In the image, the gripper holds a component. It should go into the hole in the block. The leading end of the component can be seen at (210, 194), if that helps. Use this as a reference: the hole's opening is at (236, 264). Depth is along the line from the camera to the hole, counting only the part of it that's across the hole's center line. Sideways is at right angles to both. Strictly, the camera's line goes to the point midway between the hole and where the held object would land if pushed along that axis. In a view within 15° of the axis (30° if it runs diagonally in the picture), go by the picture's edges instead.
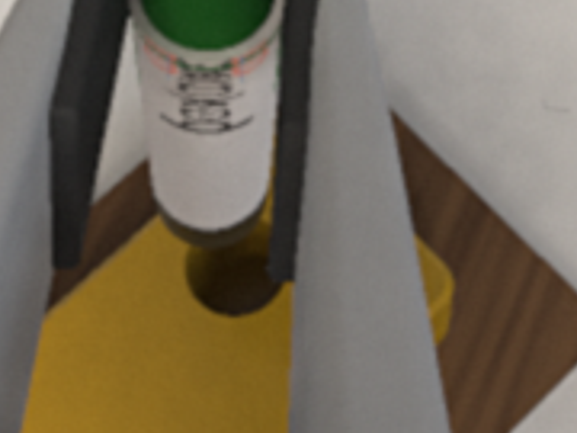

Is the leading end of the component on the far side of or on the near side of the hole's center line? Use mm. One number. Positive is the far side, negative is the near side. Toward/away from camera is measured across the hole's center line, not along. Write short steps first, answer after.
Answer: Lower end at (210, 194), hole at (236, 264)
Gap along the axis ≈ 38.8 mm
Pushed straight in, it lands at (236, 257)
Its miss has a component of 6.3 px to the far side
Scale that way ≈ 5.52 px/mm
Offset = 6.3 / 5.52 = 1.1 mm
So: 1.1

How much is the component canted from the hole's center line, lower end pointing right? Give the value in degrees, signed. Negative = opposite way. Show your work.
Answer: Lower end at (210, 194)
50 mm back along its center line: (209, 79)
If it were straight, that would be at (163, 79)
The difference has a component of 42.8 px right
At about 8.14 px/mm, that's 42.8 / 8.14 = 5.3 mm
Its back end leans asin(5.3 / 50) = 6° that way, so its lower end points left
So: -6

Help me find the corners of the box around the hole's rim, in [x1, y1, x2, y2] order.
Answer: [184, 213, 288, 316]

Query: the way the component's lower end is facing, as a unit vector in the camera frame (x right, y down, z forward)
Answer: [-0.08, 0.42, 0.90]

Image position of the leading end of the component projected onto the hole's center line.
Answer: (210, 202)

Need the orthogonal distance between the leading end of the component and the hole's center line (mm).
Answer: 1.3 mm
